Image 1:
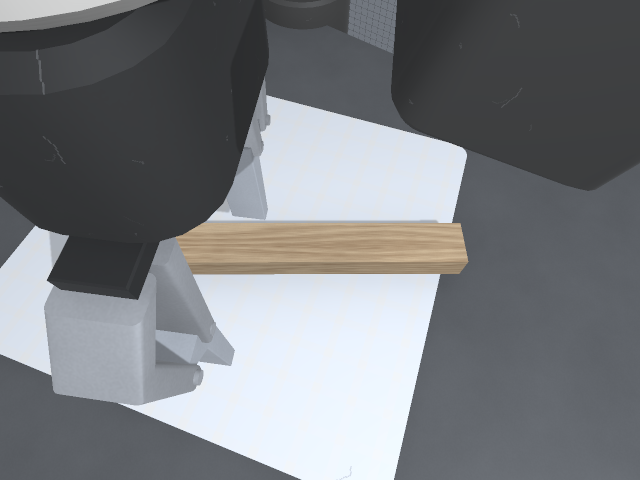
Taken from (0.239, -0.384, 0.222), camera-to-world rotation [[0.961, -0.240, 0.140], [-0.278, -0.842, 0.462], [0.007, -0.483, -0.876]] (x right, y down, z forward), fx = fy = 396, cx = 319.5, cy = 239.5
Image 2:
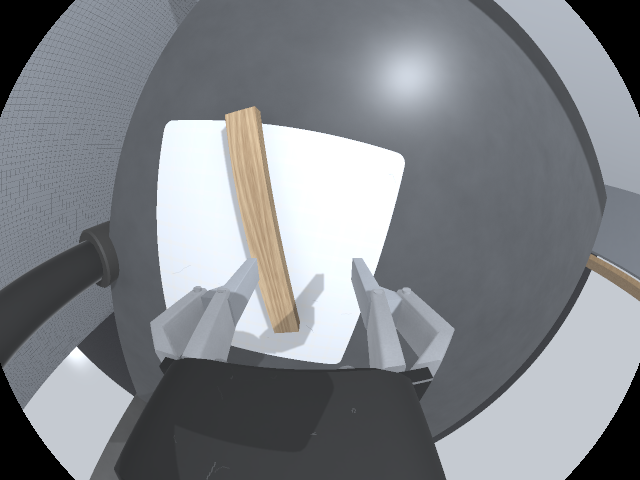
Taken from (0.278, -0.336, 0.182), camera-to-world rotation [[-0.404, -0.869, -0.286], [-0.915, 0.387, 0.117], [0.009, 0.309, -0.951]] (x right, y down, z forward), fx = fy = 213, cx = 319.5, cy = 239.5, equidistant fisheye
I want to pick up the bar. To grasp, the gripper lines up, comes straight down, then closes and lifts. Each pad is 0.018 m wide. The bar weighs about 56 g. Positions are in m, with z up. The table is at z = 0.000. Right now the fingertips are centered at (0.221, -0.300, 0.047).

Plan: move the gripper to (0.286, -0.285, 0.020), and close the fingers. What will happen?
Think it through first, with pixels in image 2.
Open fingertips: (216, 193) and (296, 189)
Their height above the table: 0.020 m
Way in: clear.
Between the pads: nothing. They close 0.003 m short of it.
Answer: The fingers miss it, and close on air.

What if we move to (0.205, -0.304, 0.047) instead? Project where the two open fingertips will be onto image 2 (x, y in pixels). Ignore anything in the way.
(272, 285) and (363, 284)

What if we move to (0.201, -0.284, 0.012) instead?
(264, 277) and (337, 277)
